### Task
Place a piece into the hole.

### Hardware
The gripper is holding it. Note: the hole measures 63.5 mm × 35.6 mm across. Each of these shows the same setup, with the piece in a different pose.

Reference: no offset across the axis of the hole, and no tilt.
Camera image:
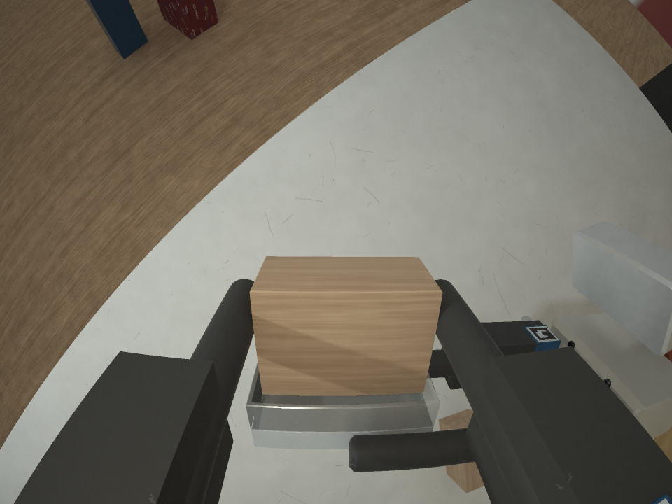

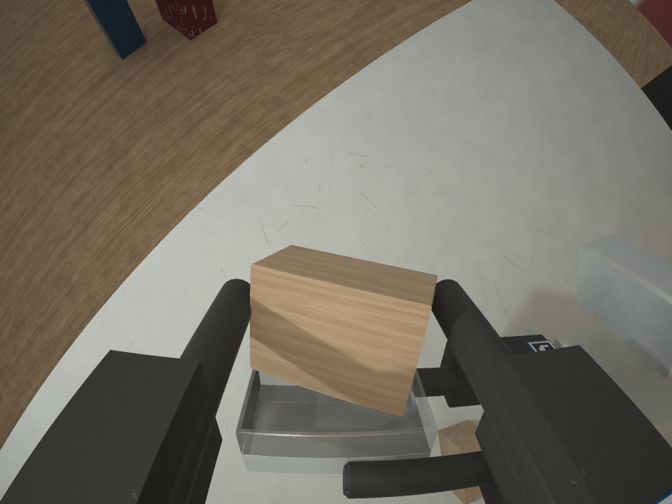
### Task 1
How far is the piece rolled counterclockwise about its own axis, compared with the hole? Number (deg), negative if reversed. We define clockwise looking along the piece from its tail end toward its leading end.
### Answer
-21
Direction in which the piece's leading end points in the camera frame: [-0.11, 0.95, 0.28]

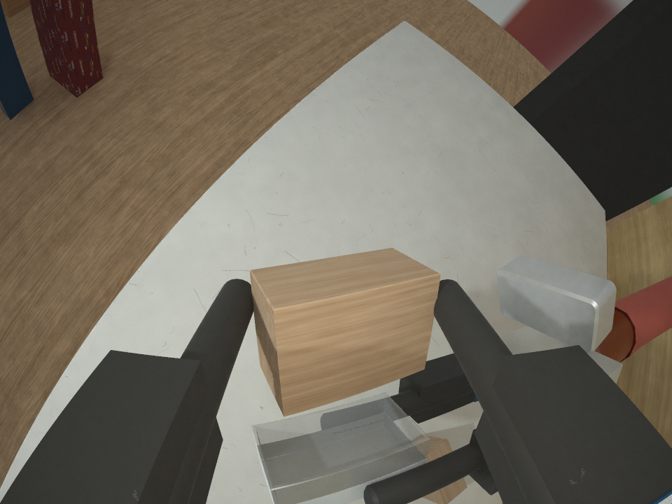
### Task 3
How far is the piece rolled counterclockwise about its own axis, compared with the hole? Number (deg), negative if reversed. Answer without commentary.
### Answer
4
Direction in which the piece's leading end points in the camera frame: [-0.02, 0.94, 0.34]

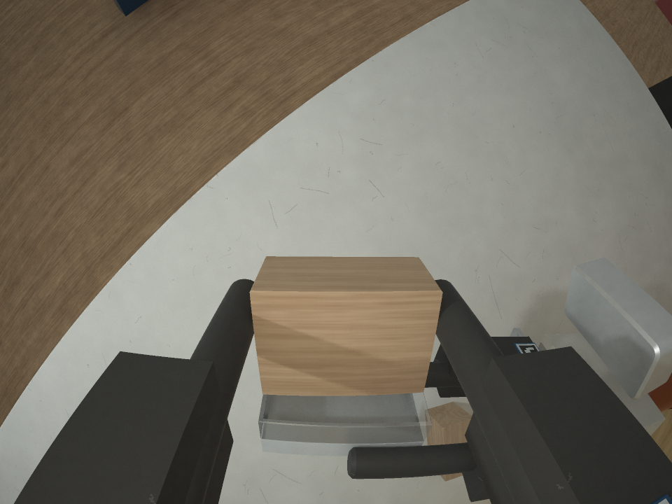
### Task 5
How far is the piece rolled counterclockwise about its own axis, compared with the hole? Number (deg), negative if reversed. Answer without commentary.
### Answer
0
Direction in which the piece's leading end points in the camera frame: [-0.02, 0.94, 0.34]

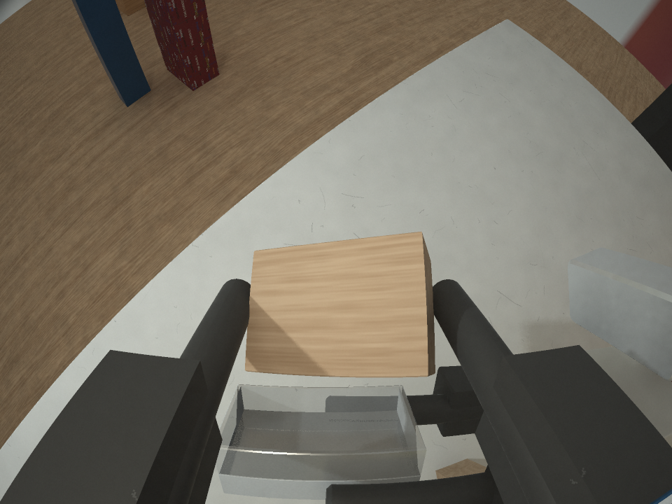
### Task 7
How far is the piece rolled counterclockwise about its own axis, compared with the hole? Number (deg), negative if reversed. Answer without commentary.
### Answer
-22
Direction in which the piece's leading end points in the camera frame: [-0.02, 0.94, -0.33]

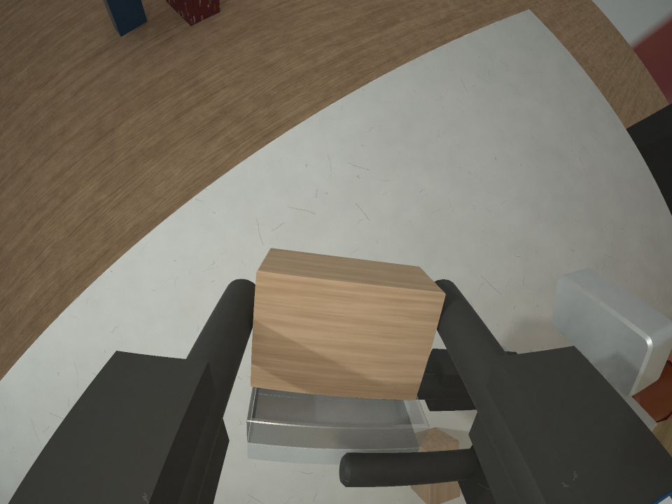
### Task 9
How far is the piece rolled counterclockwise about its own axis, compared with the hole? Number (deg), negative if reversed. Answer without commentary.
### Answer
-3
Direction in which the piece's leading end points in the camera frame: [-0.14, 0.96, 0.24]

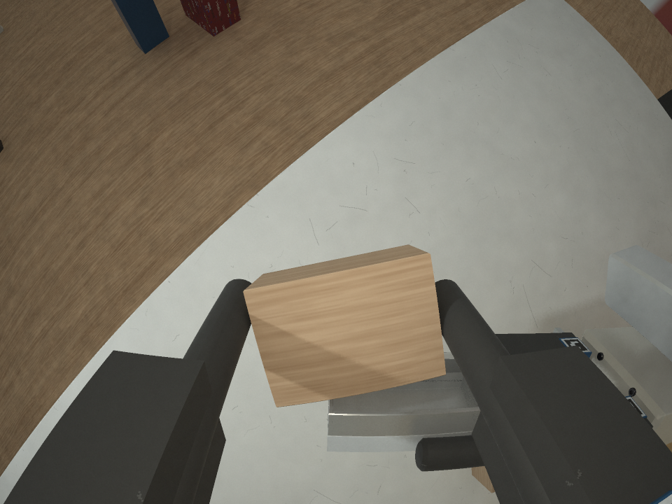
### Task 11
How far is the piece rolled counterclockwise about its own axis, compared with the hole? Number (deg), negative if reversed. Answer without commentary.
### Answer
2
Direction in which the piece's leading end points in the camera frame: [0.20, 0.97, 0.11]

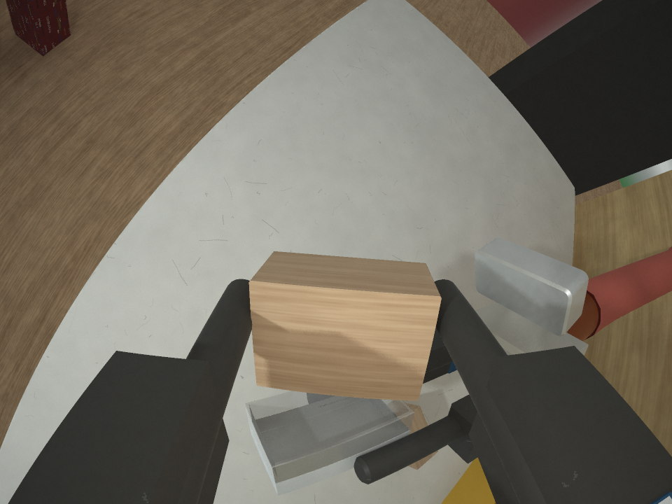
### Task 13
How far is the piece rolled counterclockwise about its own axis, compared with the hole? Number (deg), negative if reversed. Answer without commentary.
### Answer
-32
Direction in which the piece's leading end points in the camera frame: [-0.05, 0.95, 0.32]
